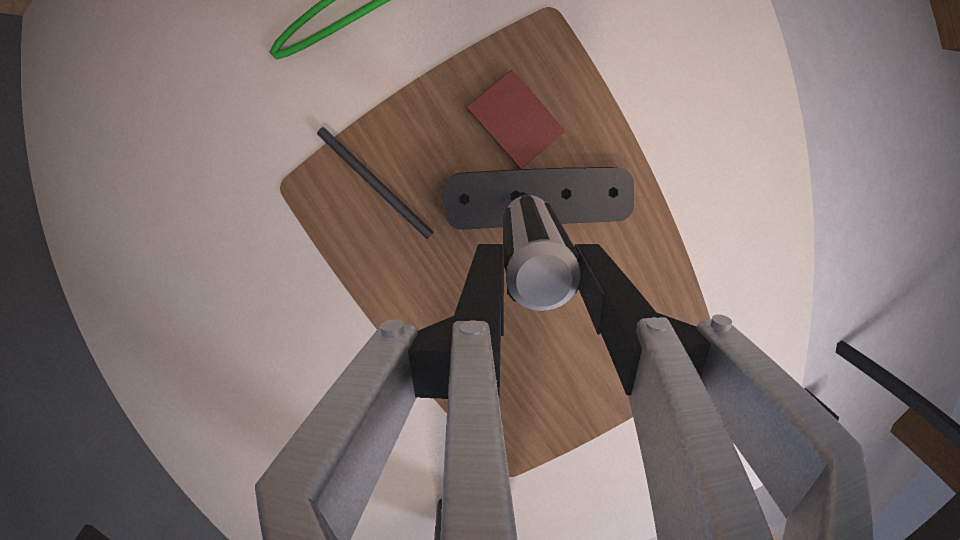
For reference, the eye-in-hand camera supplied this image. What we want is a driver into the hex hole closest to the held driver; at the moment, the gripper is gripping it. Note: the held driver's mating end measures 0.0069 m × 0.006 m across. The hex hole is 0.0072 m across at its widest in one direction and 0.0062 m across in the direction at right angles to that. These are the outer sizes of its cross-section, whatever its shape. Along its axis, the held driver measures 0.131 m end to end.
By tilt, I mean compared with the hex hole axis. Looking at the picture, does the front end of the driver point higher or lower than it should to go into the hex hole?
higher

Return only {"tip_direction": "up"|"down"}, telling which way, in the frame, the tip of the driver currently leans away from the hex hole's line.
{"tip_direction": "up"}

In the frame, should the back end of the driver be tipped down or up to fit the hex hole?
up

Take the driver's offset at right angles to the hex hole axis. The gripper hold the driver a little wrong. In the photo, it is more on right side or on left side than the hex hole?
Right side

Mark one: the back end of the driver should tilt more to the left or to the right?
right

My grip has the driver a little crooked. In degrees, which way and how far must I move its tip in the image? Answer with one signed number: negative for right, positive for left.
5°

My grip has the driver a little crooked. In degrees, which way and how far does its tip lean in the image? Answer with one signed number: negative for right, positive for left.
-5°
